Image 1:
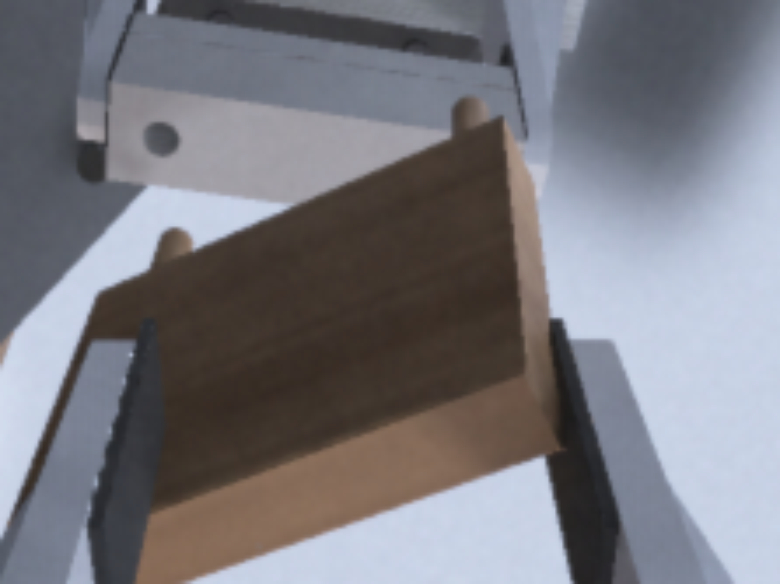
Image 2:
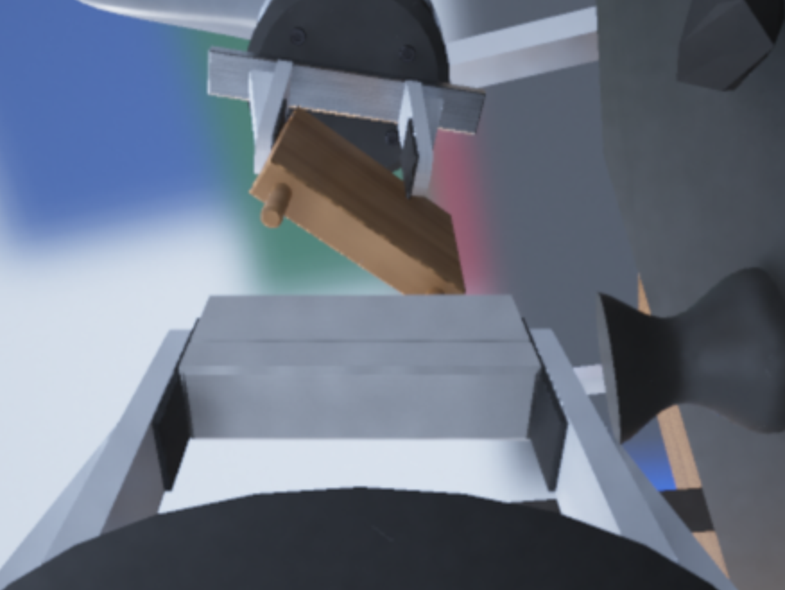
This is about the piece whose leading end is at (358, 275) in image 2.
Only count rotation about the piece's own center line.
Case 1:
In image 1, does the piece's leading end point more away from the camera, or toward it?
away
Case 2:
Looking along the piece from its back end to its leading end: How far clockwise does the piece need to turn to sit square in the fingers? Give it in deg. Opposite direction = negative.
+27
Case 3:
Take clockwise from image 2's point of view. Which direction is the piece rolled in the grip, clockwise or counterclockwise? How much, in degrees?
clockwise, 27°
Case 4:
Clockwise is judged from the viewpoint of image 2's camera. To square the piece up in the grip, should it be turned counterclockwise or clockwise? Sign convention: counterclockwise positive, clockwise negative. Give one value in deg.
+27
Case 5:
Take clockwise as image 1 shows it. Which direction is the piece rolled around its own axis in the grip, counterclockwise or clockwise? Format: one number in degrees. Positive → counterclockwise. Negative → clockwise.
+27
